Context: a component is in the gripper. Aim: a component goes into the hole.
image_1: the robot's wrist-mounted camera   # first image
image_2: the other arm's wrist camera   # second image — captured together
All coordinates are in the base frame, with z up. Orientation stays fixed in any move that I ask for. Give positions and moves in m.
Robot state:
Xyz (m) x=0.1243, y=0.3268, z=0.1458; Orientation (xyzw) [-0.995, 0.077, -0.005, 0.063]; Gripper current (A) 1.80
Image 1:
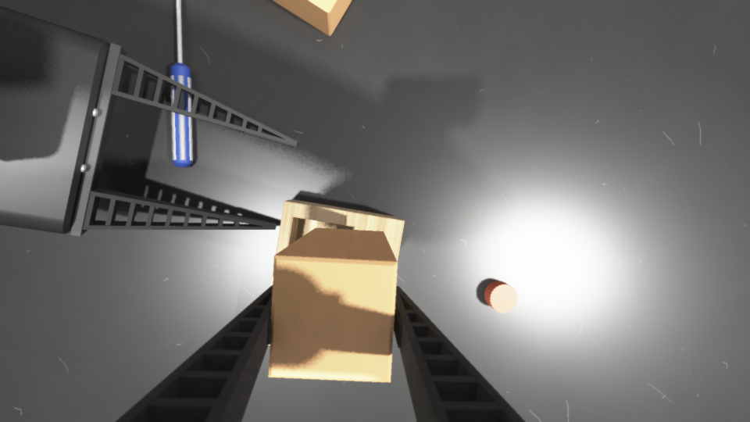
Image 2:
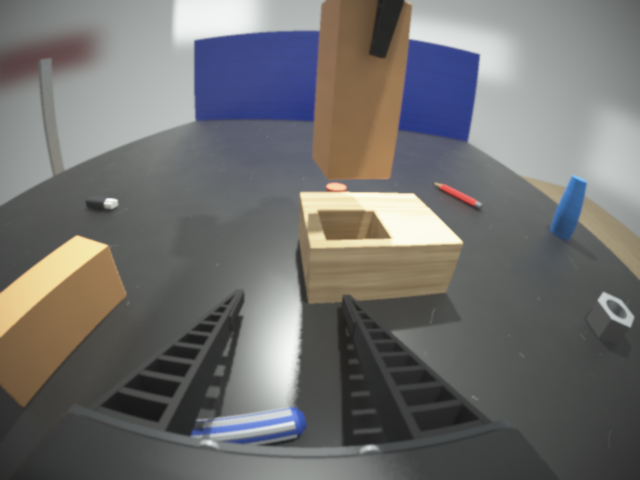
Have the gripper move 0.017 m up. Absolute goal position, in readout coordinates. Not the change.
x=0.1243, y=0.3268, z=0.1628
